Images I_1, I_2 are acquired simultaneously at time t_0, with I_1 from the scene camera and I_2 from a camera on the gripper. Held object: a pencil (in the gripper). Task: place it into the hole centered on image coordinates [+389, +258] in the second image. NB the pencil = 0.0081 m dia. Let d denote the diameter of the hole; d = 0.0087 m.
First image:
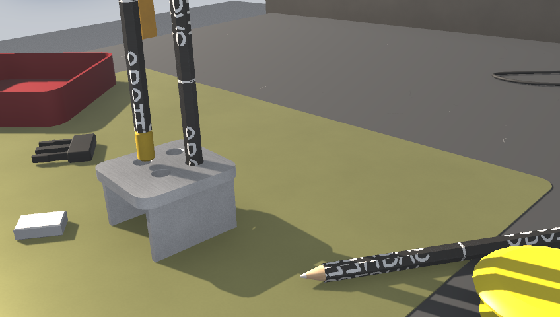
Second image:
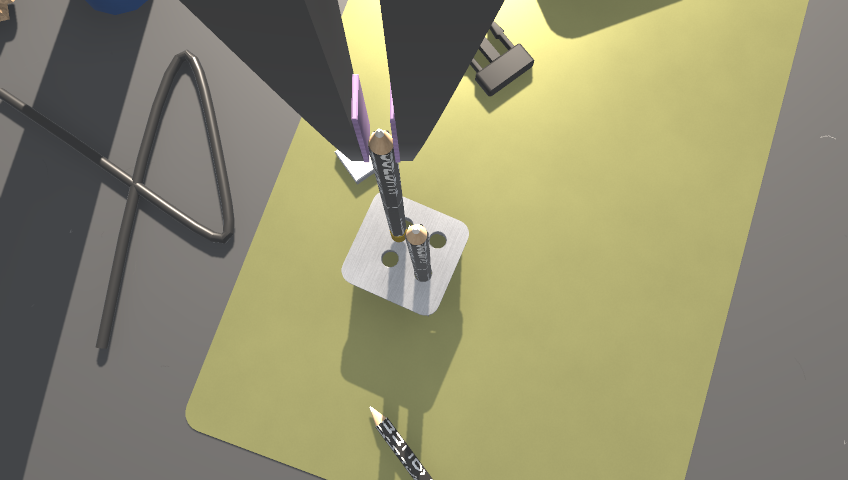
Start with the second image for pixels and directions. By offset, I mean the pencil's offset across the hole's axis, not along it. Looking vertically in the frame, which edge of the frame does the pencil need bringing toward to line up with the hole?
The bottom edge

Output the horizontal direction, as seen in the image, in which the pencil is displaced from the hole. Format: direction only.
right

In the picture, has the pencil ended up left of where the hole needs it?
No

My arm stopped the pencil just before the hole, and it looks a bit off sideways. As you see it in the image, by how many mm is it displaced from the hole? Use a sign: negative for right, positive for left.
-4.7 mm
